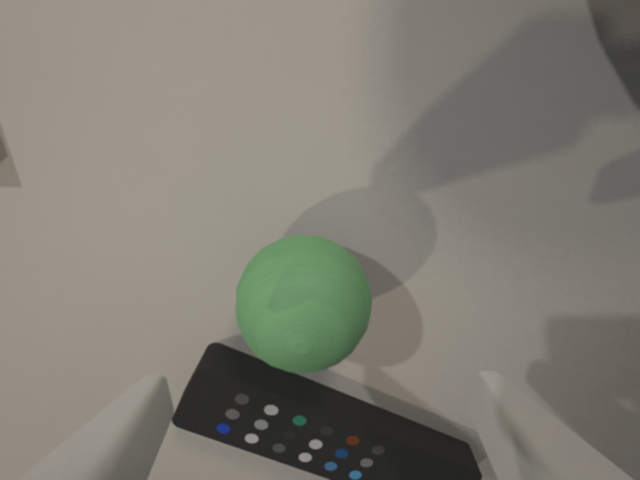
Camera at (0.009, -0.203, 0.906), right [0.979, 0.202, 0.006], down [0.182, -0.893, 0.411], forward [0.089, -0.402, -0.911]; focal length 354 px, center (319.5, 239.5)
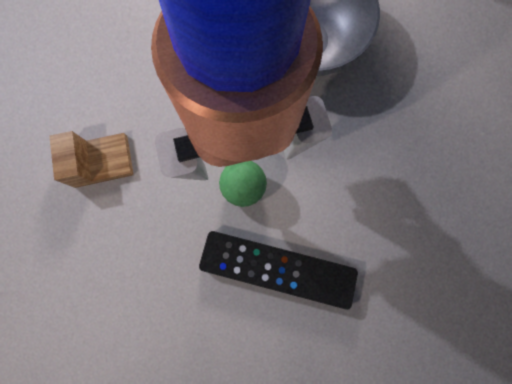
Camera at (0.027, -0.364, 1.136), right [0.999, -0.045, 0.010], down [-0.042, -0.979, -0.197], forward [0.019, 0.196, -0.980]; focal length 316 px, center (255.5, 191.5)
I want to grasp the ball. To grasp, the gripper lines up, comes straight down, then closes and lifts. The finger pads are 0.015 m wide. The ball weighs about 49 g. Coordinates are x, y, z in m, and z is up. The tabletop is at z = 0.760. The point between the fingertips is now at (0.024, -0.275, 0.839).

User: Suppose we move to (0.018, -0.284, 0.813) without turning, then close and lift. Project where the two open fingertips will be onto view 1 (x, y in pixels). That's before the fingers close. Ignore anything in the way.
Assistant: (180, 348) and (413, 345)

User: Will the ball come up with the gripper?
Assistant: No.
